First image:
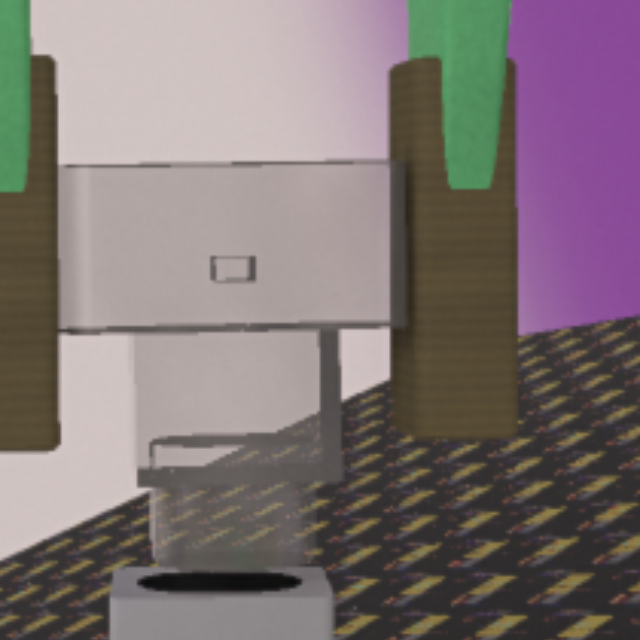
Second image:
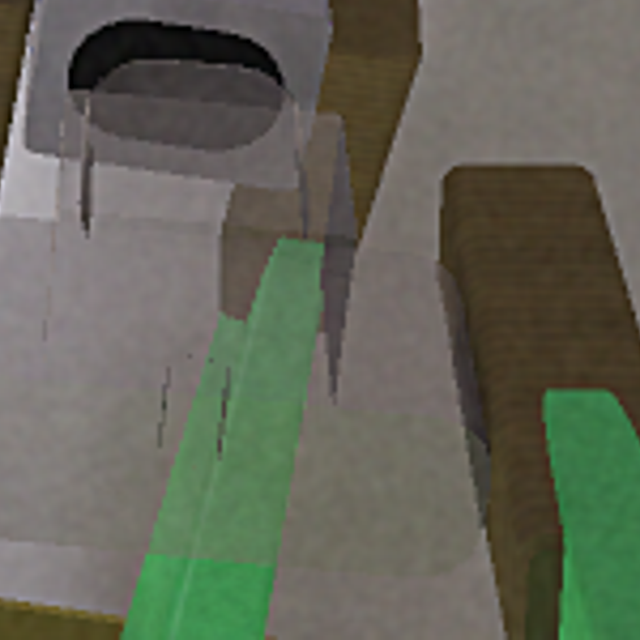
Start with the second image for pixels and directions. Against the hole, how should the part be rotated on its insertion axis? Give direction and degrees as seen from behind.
Clockwise 4°
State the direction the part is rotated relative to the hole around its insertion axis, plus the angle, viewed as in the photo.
counterclockwise, 4°
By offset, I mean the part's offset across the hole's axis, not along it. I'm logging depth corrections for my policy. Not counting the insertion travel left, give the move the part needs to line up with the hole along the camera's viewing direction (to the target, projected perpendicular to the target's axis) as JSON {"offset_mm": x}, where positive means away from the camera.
{"offset_mm": -1}
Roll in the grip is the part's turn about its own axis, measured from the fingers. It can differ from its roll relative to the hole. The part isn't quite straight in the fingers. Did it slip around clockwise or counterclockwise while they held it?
It slipped around clockwise, 5 degrees.
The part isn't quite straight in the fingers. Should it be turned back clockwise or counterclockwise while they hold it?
It should be turned back counterclockwise, 5 degrees.
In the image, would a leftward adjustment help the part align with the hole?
Yes
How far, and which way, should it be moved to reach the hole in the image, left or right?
1 mm left
